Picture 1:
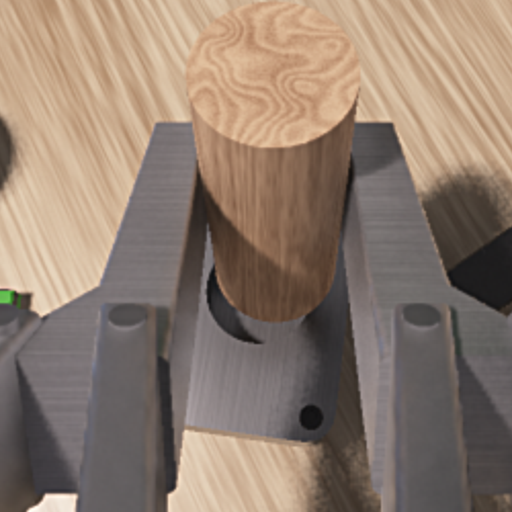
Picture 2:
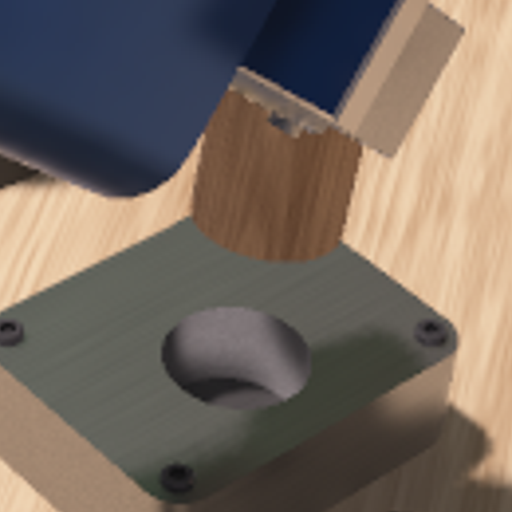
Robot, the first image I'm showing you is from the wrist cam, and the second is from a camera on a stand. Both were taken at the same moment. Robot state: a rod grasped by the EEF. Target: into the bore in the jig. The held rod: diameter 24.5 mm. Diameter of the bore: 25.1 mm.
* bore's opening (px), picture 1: (258, 290)
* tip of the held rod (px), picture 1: (275, 264)
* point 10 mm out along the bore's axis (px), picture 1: (258, 281)
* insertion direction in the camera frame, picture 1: [0.00, 0.37, 0.93]
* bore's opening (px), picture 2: (236, 357)
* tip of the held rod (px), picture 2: (266, 218)
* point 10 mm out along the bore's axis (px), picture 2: (241, 312)
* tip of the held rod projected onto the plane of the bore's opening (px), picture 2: (248, 373)
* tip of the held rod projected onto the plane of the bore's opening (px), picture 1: (275, 297)
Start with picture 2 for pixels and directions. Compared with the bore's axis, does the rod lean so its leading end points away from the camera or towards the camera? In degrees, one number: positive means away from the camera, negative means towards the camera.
-7
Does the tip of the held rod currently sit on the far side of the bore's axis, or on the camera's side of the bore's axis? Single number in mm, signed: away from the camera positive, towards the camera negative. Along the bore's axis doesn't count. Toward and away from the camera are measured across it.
-4
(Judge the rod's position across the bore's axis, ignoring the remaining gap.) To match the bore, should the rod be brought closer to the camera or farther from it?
Farther
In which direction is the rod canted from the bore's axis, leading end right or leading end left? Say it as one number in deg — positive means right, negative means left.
-5
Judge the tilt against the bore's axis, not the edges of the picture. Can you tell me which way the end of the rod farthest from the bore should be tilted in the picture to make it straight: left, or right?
Left
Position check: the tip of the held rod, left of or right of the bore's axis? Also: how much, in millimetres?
right, 2 mm
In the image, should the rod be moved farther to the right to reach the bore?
No
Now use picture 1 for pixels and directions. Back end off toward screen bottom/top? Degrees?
Toward screen top, 9°
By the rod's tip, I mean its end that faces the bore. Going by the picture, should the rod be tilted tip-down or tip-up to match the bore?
tip-up
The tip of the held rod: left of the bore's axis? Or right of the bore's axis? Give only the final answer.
right
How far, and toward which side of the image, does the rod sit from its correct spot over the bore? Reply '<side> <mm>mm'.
right 4mm
